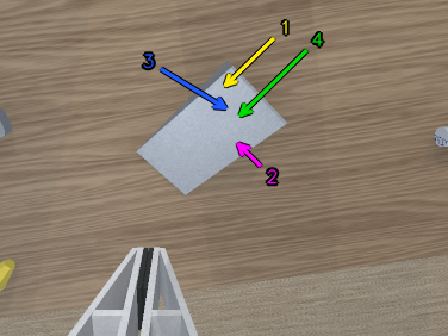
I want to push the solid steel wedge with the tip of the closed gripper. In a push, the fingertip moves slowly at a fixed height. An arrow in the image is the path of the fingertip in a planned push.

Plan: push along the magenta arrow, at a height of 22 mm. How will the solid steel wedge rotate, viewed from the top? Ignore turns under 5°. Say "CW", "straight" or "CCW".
straight
